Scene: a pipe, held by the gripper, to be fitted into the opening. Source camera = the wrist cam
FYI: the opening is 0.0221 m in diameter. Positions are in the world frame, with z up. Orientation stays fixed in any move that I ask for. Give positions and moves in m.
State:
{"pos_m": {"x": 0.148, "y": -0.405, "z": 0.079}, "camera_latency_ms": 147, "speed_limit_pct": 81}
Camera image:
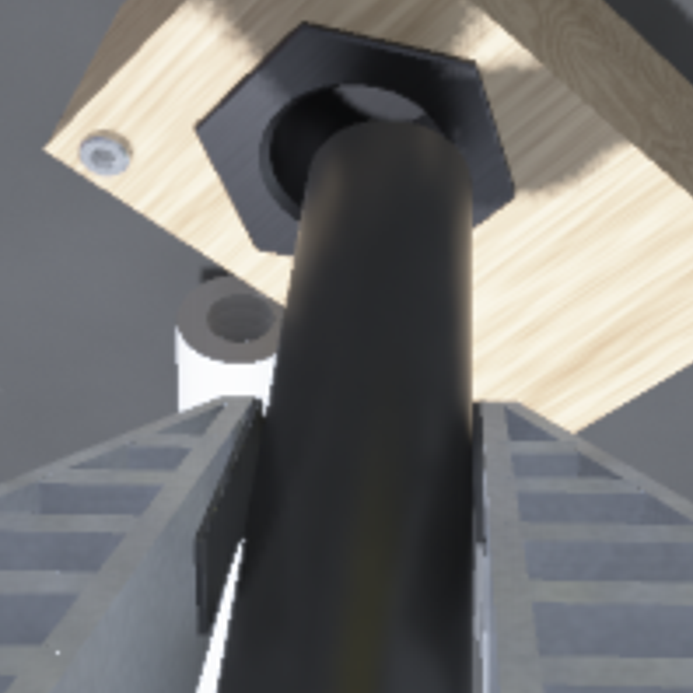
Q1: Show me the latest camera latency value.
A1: 147 ms
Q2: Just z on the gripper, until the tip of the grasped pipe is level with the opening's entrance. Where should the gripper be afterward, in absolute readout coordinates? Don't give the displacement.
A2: {"x": 0.148, "y": -0.405, "z": 0.073}
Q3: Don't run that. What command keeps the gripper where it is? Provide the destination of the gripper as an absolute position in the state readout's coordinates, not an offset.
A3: {"x": 0.148, "y": -0.405, "z": 0.079}
